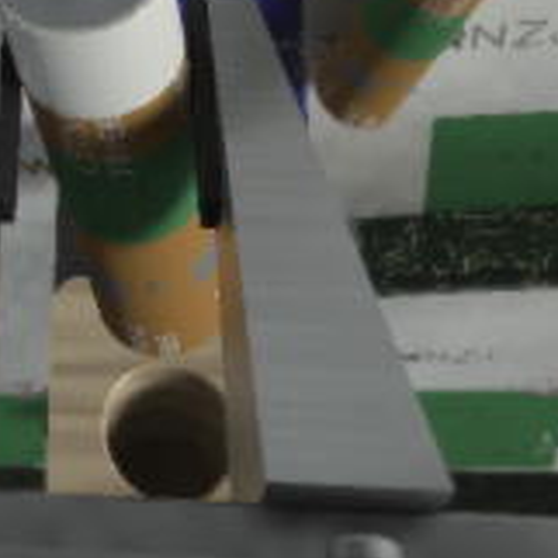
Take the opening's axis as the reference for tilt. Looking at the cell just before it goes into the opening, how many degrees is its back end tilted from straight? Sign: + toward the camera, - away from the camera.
-5°

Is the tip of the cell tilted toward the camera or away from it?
toward

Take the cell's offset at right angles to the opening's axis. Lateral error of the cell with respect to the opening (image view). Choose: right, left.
Left

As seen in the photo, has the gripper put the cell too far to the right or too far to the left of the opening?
It has put it too far to the left.

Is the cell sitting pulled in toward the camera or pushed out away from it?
Pushed out away from the camera, 7.6 mm.

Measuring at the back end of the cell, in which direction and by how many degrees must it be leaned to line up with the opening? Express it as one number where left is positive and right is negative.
-10°
